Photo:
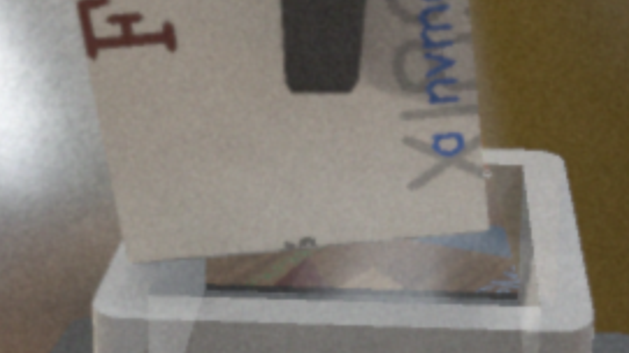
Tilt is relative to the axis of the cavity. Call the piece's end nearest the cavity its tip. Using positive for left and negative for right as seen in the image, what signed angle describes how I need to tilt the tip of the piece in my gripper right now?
7°
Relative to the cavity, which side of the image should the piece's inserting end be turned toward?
Left
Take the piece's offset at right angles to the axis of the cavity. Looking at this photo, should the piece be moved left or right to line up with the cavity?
It should be moved right.
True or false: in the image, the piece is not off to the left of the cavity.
False
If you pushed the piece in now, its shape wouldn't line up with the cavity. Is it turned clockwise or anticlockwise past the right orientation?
It's turned anticlockwise past it.
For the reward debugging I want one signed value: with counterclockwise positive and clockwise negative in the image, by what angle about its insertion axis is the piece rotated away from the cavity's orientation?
2°
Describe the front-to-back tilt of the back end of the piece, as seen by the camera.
Leaning toward the camera
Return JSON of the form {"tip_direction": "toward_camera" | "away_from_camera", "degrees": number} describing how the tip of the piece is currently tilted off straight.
{"tip_direction": "away_from_camera", "degrees": 13}
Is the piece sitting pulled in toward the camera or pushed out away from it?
Pushed out away from the camera, 4.1 mm.
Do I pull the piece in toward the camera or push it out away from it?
Pull it in toward the camera, 4.1 mm.
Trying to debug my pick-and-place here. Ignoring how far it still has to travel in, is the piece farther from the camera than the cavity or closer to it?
Farther
